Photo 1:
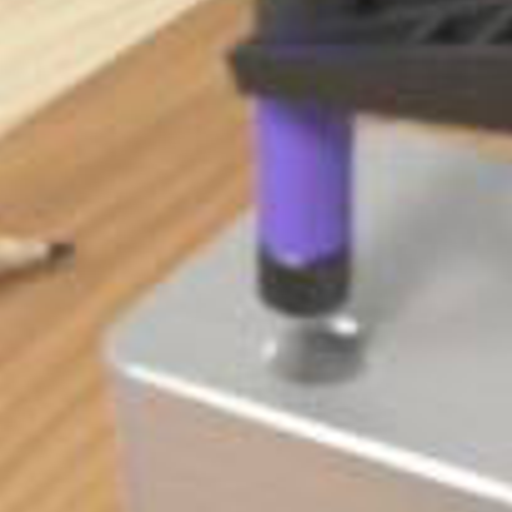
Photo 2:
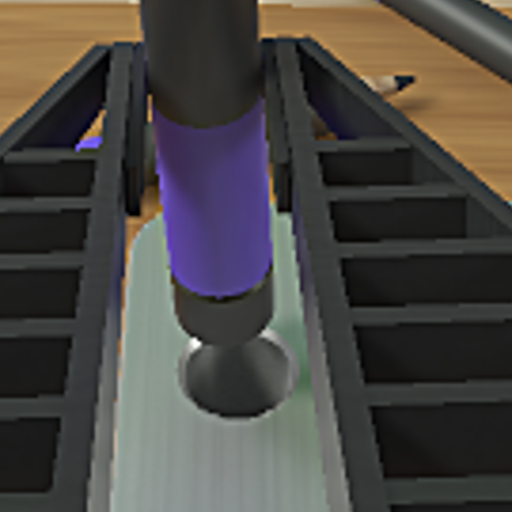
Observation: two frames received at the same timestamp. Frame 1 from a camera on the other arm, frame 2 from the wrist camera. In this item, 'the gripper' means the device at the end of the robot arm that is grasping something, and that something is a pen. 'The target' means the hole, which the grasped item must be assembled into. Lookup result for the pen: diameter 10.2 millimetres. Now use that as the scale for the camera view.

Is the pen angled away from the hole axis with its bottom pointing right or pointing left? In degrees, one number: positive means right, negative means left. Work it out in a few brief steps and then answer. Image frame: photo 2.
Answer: Bottom at (225, 309)
30 mm back along its center line: (207, 102)
If it were straight, that would be at (217, 78)
The difference has a component of 11.3 px left
At about 11.1 px/mm, that's 11.3 / 11.1 = 1.0 mm
Its top leans asin(1.0 / 30) = 2° that way, so its bottom points right
Answer: 2

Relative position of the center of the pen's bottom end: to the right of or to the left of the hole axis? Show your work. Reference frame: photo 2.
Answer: Bottom at (225, 309), hole at (238, 369)
Gap along the axis ≈ 7.8 mm
Pushed straight in, it lands at (227, 362)
Its miss has a component of 10.7 px left
Scale that way ≈ 9.73 px/mm
Offset = 10.7 / 9.73 = 1.1 mm
Answer: left

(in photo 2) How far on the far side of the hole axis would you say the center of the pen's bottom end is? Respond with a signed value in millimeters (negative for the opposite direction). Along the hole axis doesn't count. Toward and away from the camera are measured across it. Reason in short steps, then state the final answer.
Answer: Photo 2: bottom at (225, 309), hole at (238, 369)
Photo 1: bottom at (304, 295), hole at (321, 352)
Let g be the gap along the axis, d the offset away from photo 2's camera, and s the offset to the right in photo 2
s ≈ -1.1 mm
In photo 2 it looks 5.8 mm out along the axis: 0.64 g + 0.77 d = 5.8
In photo 1 it looks -1.4 mm across the axis (right is positive): -0.84 d + 0.55 s = -1.4
Solving: g = 7.9 mm, d = 0.9 mm
Answer: 0.9

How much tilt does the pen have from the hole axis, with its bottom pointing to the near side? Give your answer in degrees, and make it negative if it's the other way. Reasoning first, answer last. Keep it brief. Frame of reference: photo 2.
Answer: Bottom at (225, 309)
30 mm back along its center line: (207, 102)
If it were straight, that would be at (217, 78)
The difference has a component of 21.9 px to the near side
At about 7.31 px/mm, that's 21.9 / 7.31 = 3.0 mm
Its top leans asin(3.0 / 30) = 6° that way, so its bottom points to the far side
Answer: -6
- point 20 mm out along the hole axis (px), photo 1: (309, 195)
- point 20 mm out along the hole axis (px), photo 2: (234, 228)
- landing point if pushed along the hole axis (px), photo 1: (309, 355)

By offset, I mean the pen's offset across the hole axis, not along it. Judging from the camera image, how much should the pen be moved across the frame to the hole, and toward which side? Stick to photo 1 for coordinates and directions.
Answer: 1.4 mm toward the right

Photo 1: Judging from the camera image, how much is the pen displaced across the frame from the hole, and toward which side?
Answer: 1.4 mm toward the left

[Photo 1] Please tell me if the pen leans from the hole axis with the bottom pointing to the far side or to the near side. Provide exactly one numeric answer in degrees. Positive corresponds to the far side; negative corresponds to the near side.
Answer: 5

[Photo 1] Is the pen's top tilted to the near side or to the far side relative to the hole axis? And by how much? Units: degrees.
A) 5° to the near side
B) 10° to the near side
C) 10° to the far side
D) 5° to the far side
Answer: A

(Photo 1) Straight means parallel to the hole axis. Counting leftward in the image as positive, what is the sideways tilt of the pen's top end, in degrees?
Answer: -4°

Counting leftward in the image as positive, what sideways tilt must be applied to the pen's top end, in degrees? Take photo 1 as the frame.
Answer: 4°
